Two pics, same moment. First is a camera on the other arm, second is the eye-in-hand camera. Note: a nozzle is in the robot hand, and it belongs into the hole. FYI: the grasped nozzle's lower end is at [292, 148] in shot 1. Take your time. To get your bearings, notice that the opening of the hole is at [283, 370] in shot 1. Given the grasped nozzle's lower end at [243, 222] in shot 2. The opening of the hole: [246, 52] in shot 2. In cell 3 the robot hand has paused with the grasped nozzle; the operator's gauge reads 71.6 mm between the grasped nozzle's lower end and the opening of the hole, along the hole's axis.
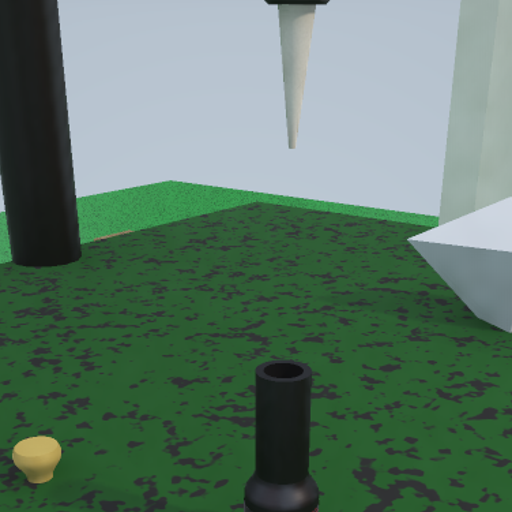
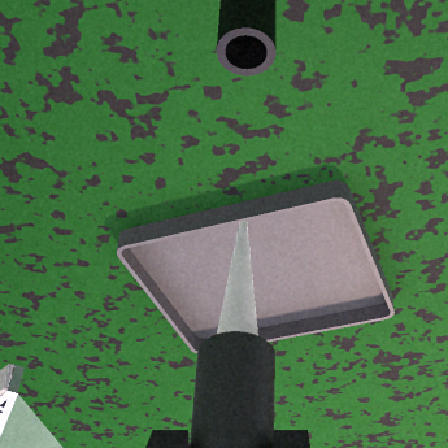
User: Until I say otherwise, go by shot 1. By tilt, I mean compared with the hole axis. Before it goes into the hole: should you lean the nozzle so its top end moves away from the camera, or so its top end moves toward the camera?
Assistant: away
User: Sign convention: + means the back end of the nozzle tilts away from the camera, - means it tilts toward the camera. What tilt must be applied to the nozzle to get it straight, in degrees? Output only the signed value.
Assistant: +2.0
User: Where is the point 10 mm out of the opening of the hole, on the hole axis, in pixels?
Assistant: [284, 342]
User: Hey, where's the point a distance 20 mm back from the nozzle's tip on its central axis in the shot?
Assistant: [294, 75]
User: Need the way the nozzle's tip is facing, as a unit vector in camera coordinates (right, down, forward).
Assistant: [-0.01, 0.89, 0.45]
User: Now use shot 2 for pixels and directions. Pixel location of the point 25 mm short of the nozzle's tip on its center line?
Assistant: [239, 302]
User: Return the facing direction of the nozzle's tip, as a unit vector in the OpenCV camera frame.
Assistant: [0.00, -0.76, 0.65]
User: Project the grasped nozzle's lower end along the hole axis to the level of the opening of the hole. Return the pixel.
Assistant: [249, 55]
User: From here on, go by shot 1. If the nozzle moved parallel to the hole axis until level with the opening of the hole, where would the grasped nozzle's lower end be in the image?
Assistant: [287, 370]
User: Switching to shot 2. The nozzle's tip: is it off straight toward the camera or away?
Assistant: Toward, by 2.1°.
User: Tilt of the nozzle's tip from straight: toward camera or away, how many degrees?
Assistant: Toward, 2.1°
